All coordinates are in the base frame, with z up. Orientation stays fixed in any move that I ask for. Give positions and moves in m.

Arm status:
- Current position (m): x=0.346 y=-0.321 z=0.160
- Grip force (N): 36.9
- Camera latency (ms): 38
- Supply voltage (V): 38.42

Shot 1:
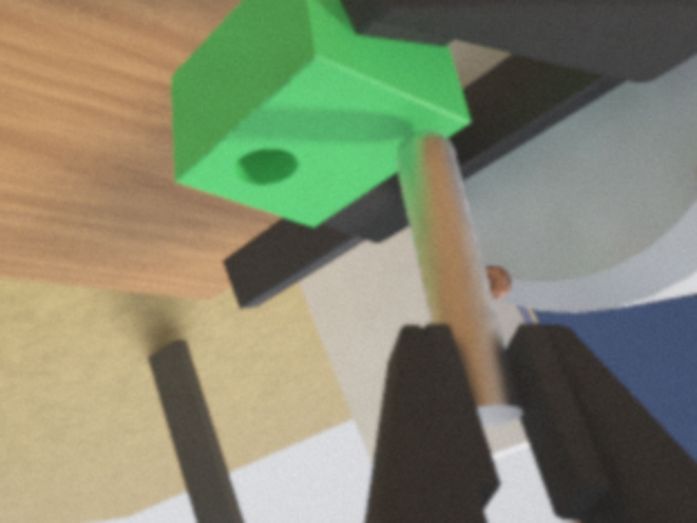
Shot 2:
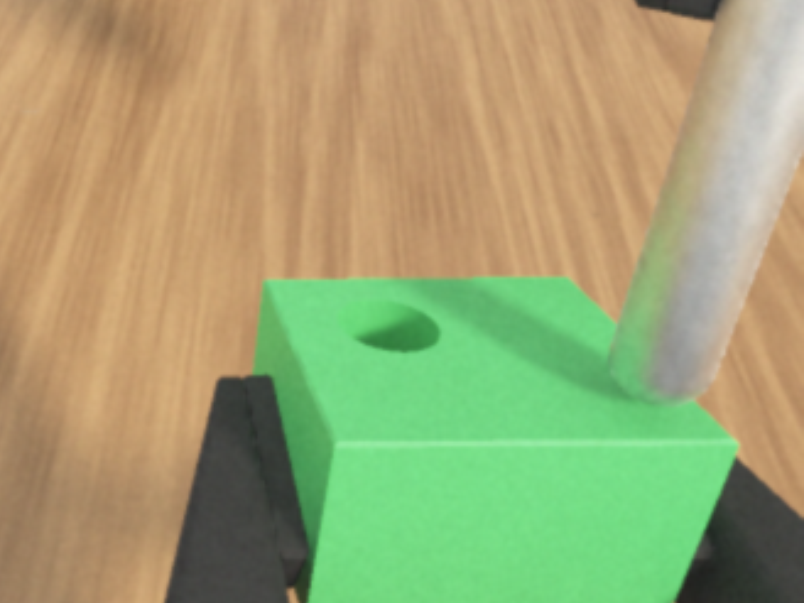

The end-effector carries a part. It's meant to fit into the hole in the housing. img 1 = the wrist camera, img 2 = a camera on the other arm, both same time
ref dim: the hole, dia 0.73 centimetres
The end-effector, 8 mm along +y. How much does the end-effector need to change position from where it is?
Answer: x=0.000 y=0.008 z=0.000
